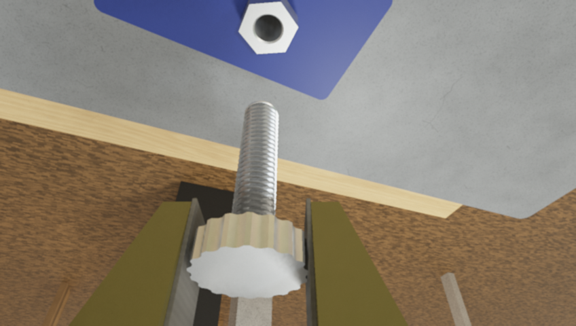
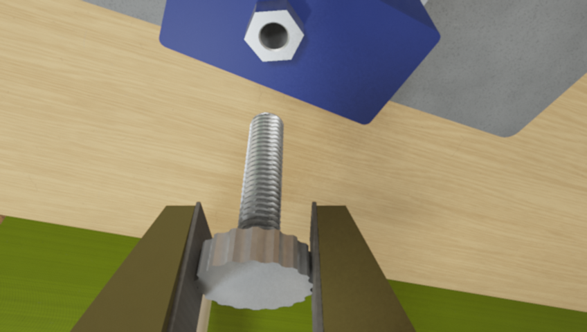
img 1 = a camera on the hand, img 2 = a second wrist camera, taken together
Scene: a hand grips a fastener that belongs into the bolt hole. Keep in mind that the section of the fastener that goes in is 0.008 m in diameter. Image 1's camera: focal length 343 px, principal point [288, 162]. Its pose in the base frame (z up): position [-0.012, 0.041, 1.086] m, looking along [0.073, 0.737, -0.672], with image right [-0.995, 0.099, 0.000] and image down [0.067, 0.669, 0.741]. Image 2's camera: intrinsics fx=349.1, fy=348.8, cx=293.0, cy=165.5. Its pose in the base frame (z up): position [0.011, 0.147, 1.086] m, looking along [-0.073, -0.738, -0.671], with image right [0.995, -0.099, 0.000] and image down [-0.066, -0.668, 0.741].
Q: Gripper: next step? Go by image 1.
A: It's lined up and straight, so guide it straight in.
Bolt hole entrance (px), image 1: [268, 29]
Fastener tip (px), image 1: [261, 113]
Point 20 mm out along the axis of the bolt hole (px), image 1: [265, 63]
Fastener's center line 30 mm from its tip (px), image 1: [253, 222]
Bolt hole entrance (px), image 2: [273, 37]
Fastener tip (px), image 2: [267, 124]
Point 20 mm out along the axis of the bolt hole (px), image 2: [271, 72]
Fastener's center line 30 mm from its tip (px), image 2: [258, 234]
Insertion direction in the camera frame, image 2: [0.00, -0.74, 0.67]
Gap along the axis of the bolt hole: 41.8 mm
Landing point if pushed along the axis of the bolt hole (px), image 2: [273, 37]
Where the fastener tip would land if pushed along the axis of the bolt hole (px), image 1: [268, 28]
